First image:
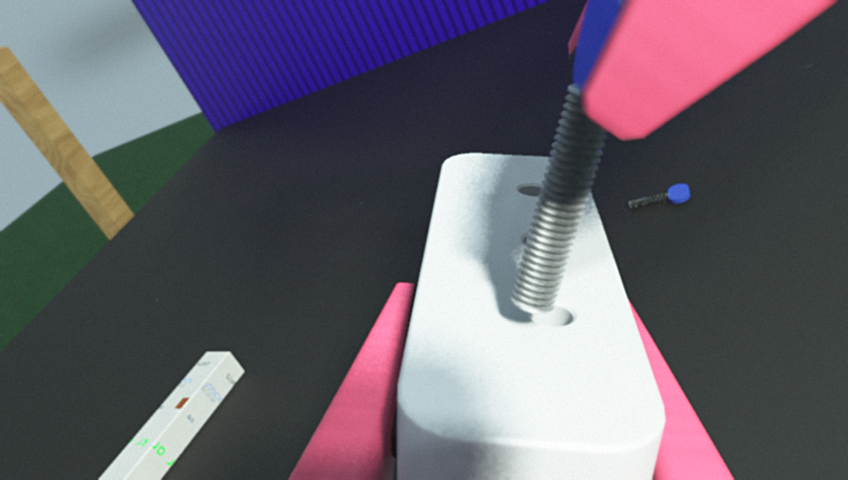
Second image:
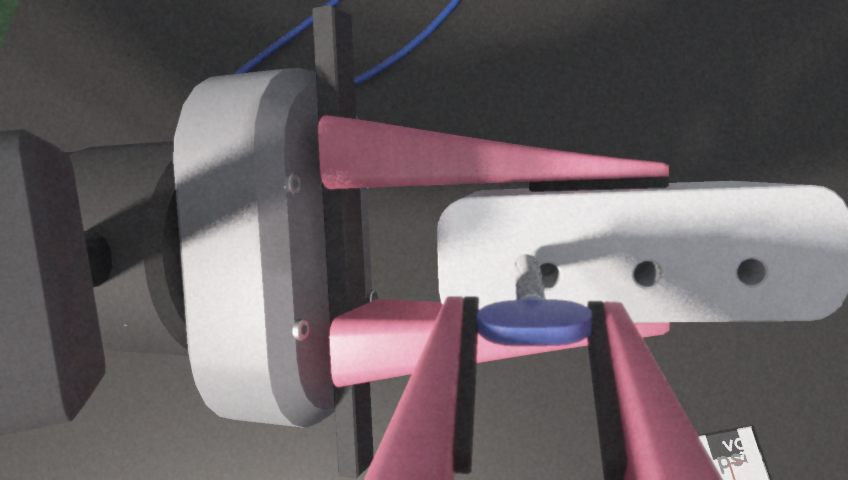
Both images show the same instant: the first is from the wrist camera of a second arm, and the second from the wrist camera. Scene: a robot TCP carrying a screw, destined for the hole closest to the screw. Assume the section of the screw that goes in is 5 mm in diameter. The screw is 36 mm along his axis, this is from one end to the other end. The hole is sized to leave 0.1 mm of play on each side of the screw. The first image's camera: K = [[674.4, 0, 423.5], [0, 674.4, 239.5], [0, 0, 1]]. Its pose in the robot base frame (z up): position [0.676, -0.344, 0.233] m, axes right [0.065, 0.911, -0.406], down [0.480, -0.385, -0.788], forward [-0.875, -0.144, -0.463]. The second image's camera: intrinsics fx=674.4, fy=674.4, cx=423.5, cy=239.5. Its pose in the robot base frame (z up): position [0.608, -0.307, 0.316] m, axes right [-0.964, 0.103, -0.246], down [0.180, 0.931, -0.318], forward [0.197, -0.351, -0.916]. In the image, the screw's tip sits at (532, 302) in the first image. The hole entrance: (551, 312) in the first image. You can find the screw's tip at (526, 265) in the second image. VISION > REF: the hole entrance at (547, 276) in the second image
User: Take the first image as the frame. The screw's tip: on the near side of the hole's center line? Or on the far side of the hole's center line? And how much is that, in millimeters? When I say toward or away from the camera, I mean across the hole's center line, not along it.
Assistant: 4.4 mm to the near side
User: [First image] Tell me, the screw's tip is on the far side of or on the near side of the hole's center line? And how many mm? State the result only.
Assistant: 4.4 mm to the near side
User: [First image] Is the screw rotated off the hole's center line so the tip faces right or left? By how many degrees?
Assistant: 9° left
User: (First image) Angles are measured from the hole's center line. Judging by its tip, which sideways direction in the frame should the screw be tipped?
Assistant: Right
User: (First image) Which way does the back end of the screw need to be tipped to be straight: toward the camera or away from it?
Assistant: The back end needs to be tipped toward the camera.
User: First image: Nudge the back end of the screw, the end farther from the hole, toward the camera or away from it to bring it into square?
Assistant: Toward the camera
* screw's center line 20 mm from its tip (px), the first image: (582, 129)
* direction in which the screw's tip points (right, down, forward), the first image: [-0.18, 0.89, 0.43]
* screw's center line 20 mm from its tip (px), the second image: (531, 300)
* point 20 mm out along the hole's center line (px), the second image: (552, 294)
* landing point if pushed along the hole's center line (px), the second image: (526, 263)
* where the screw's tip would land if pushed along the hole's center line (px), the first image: (529, 330)
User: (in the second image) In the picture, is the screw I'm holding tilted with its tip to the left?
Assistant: Yes
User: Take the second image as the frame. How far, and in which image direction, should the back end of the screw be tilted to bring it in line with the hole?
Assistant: 2° to the left
